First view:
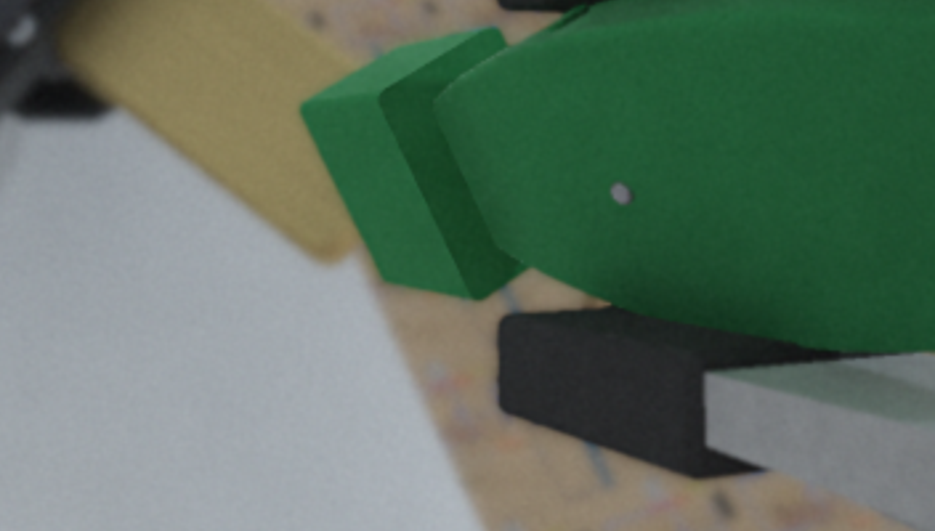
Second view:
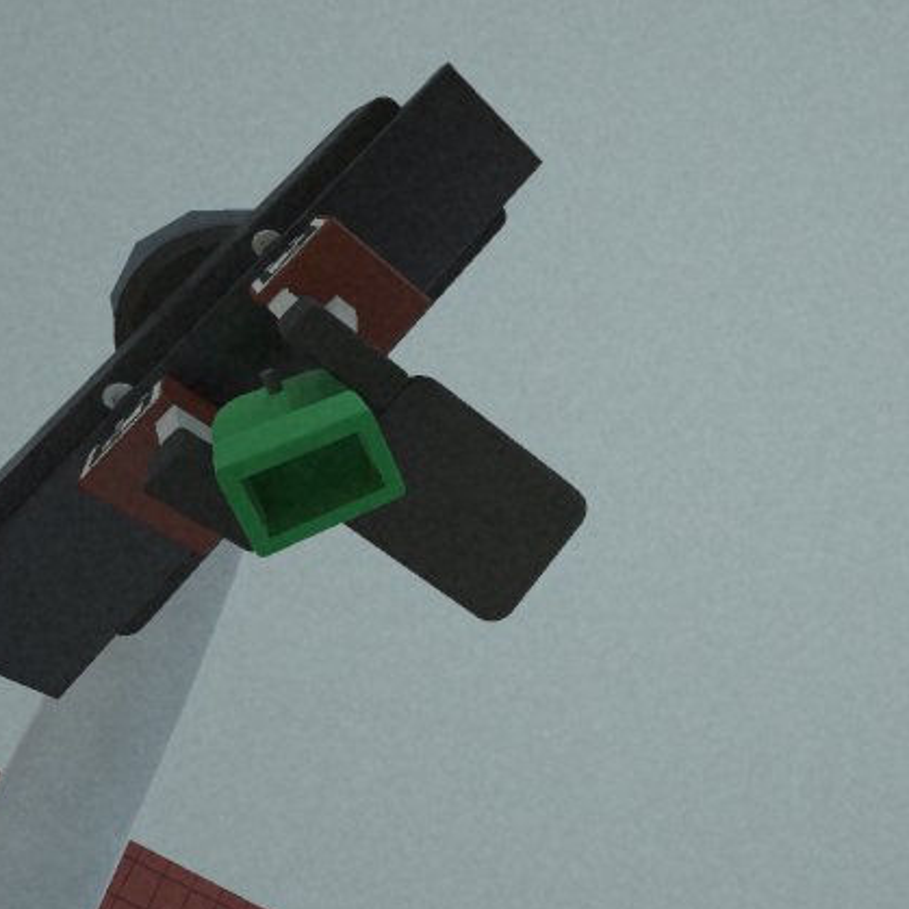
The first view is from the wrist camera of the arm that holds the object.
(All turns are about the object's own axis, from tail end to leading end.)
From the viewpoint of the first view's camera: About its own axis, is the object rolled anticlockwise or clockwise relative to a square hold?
Anticlockwise

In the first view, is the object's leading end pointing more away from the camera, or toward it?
Away

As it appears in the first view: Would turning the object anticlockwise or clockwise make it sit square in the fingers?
Clockwise

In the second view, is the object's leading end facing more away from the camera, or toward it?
Toward

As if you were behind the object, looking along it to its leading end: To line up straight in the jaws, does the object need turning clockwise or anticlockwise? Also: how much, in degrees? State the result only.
Clockwise, 28 deg

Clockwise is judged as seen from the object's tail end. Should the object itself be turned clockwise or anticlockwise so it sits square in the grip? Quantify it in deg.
Clockwise, 28 deg
